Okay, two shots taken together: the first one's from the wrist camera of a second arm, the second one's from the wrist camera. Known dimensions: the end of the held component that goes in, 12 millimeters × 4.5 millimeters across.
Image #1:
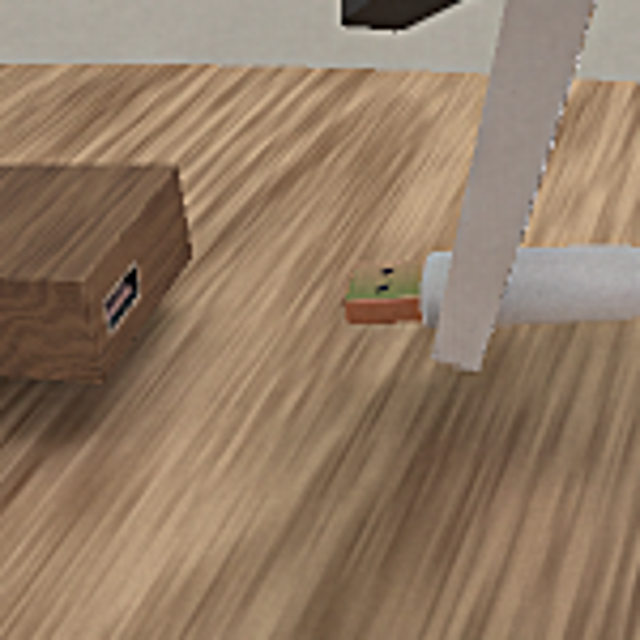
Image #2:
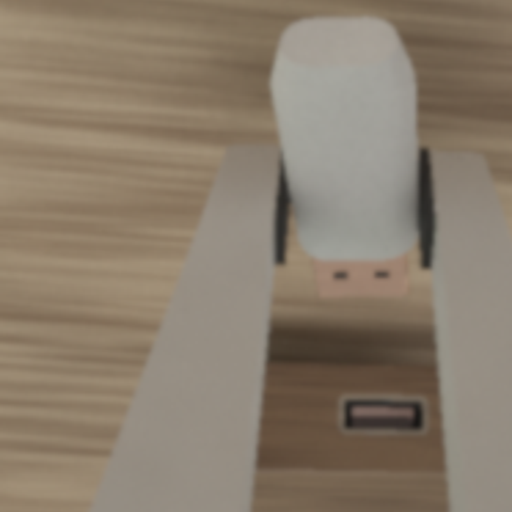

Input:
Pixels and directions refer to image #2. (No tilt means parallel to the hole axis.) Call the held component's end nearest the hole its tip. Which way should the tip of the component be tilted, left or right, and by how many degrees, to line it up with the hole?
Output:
Left, 5 degrees

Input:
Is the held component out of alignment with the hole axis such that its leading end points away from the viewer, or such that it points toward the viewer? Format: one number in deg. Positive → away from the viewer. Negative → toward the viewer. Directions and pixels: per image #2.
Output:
4

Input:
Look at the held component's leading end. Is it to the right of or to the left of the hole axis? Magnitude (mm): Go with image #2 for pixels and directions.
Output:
Left, 5 mm

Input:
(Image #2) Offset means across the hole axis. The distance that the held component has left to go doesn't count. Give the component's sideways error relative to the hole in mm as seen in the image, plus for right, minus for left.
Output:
-5 mm

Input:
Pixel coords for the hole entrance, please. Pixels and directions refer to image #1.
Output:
(122, 298)

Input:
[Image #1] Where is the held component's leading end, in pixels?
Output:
(351, 293)

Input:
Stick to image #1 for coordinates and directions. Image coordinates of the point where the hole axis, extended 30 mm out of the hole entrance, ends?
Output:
(297, 306)

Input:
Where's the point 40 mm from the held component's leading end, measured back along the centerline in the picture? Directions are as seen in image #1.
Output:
(608, 282)

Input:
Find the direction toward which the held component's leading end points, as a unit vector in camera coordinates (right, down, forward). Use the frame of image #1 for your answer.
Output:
[-0.99, 0.03, 0.16]

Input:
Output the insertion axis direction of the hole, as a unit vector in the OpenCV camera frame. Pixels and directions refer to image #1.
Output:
[-0.98, -0.06, 0.21]

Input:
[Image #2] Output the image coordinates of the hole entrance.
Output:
(383, 414)

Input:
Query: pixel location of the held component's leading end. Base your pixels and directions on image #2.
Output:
(363, 282)

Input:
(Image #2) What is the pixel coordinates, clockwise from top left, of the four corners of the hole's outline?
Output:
(343, 398), (422, 400), (423, 430), (343, 429)

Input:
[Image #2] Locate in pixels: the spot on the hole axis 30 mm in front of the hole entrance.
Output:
(395, 313)

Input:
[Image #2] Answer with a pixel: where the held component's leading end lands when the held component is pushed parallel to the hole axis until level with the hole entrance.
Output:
(353, 414)

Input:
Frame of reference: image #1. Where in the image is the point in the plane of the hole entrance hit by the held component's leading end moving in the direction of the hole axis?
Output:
(133, 283)
